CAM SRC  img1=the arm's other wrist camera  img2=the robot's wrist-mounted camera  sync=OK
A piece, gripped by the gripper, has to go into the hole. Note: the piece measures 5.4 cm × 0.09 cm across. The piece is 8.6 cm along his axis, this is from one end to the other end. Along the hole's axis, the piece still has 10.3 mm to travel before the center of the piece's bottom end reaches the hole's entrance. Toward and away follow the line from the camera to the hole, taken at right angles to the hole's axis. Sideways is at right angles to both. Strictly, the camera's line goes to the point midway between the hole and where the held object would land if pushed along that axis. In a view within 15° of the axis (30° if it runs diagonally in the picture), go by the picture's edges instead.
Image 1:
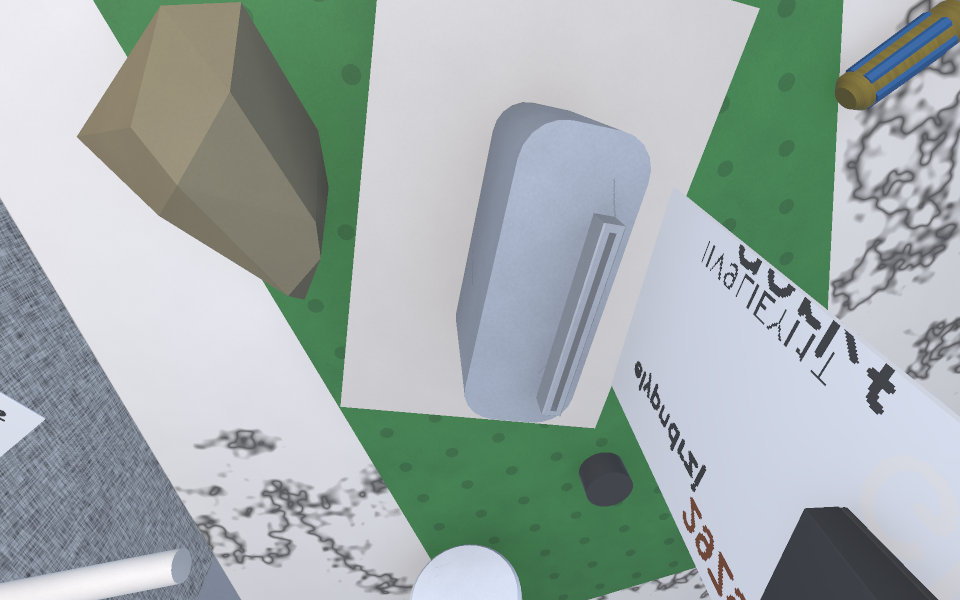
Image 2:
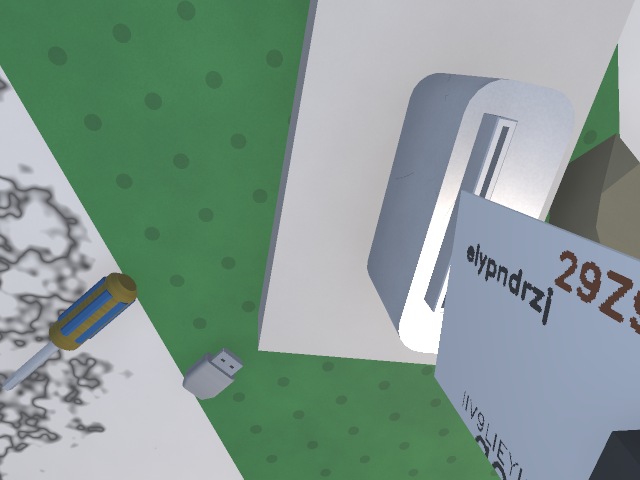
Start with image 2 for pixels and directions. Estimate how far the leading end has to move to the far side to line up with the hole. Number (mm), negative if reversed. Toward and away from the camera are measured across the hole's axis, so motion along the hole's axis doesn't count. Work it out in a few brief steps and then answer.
Image 2: leading end at (448, 288), hole at (472, 224)
Image 1: leading end at (639, 298), hole at (580, 330)
Let g be the gap along the axis, d the offset away from image 2's camera, and s the offset to the right in image 2
s ≈ -16.9 mm
In image 2 it looks 6.5 mm out along the axis: 0.55 g + 0.83 d + 0.1 s = 6.5
In image 1 it looks 0.0 mm out along the axis: 0.58 g - 0.78 d + 0.22 s = 0.0
Solving: g = 10.4 mm, d = 3.0 mm
Answer: -3.0
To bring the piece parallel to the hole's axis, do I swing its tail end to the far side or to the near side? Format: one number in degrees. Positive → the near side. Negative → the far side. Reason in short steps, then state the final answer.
Leading end at (448, 288)
50 mm back along its center line: (575, 411)
If it were straight, that would be at (567, 437)
The difference has a component of 14.9 px to the near side
At about 4.17 px/mm, that's 14.9 / 4.17 = 3.6 mm
Its tail end leans asin(3.6 / 50) = 4° that way, so its leading end points to the far side
Answer: -4
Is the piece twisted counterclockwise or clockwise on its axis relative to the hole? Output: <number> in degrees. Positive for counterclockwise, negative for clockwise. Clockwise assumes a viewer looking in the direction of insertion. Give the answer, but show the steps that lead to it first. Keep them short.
Across its leading end, its midline runs from (435, 371) to (461, 195)
Matched to the hole, that would run from (425, 371) to (473, 196)
So it's rolled about 7° counterclockwise
Answer: 7
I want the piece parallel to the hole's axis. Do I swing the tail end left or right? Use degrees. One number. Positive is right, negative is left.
-5
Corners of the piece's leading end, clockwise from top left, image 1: (670, 194), (674, 194), (615, 380), (612, 380)
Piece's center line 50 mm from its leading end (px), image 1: (766, 484)
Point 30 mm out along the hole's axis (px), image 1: (621, 403)
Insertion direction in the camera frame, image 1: [-0.11, -0.45, 0.88]
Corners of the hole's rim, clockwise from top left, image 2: (502, 127), (508, 129), (446, 306), (441, 306)
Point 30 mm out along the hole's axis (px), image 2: (533, 273)
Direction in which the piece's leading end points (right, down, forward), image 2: [-0.13, -0.29, 0.95]
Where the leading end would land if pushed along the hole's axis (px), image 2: (434, 271)
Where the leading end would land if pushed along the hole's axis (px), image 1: (623, 280)
